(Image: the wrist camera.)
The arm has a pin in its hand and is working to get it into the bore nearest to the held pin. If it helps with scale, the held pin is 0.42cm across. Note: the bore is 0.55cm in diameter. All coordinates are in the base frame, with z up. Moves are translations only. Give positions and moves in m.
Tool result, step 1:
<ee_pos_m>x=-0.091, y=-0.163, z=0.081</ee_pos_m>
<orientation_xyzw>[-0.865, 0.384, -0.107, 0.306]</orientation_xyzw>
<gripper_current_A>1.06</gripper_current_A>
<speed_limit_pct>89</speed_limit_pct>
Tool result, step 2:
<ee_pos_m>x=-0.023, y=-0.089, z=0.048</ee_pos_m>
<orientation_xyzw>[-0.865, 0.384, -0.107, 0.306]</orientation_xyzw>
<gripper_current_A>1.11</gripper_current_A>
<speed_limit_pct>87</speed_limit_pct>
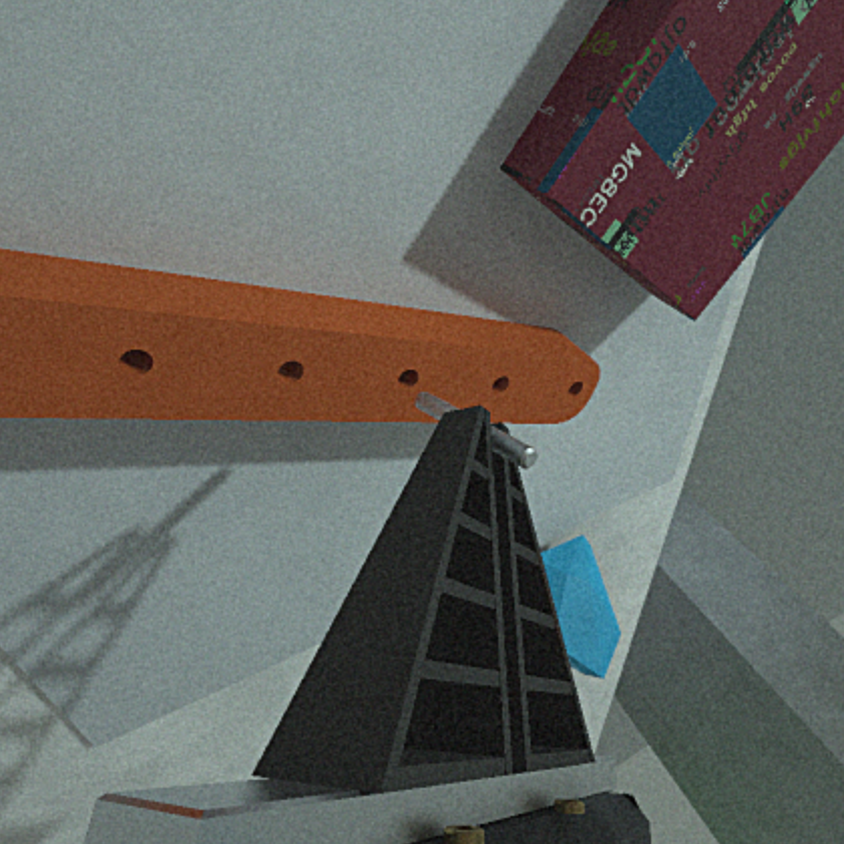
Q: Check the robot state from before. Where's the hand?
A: x=-0.023, y=-0.089, z=0.048

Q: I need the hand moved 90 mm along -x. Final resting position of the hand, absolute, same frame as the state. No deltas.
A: x=-0.113, y=-0.089, z=0.048

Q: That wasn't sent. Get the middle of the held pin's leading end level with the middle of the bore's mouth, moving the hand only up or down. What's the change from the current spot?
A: x=0.000, y=0.000, z=-0.012
